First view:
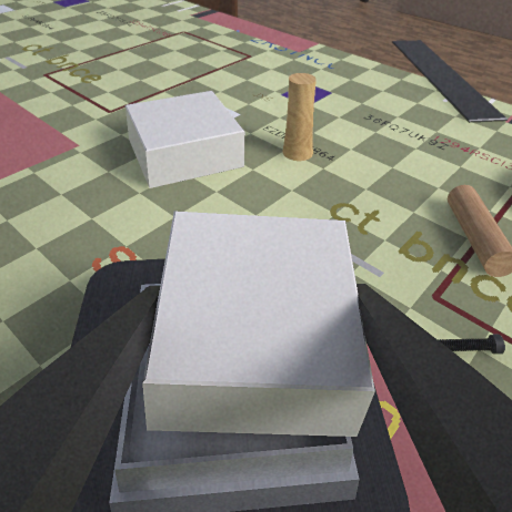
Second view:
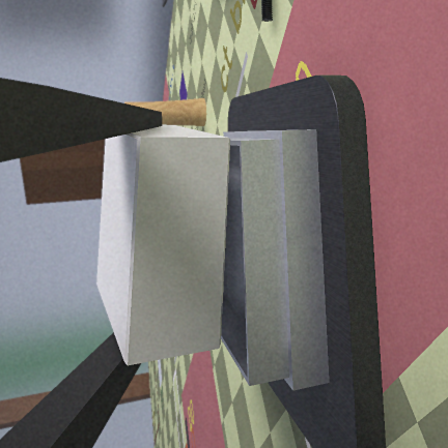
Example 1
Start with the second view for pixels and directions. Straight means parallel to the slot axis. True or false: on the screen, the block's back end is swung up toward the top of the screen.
True
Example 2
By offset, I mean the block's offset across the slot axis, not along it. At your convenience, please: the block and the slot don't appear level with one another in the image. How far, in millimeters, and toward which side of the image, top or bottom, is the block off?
Toward the top, 6 mm
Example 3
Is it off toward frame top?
Yes
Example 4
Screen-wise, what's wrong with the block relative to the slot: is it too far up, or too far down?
It's too far up on the screen.
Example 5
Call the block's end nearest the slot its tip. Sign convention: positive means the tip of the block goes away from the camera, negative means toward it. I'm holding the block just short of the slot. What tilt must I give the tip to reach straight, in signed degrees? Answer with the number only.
-8
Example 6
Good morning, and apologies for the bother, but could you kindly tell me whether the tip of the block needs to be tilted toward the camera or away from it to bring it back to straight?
Toward
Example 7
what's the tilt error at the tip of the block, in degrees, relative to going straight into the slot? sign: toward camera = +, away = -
-8°
